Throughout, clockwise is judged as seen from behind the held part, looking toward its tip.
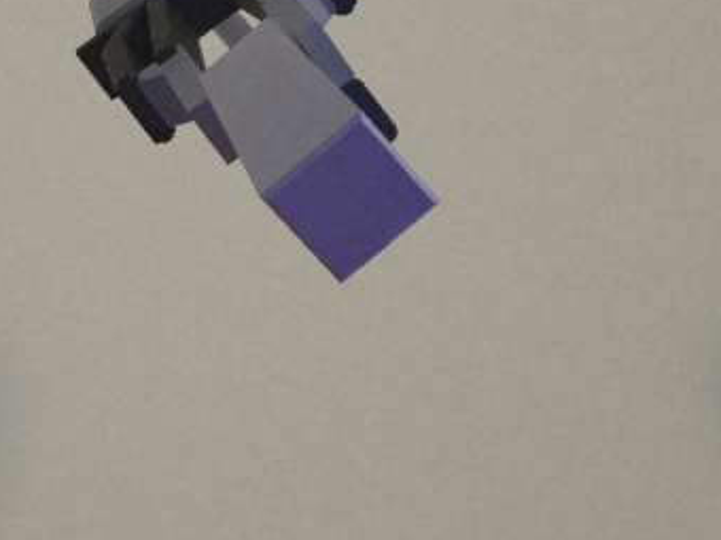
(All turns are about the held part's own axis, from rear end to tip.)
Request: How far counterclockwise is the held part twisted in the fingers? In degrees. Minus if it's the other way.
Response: -5.9
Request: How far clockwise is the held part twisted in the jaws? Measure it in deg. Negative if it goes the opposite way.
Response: +5.9
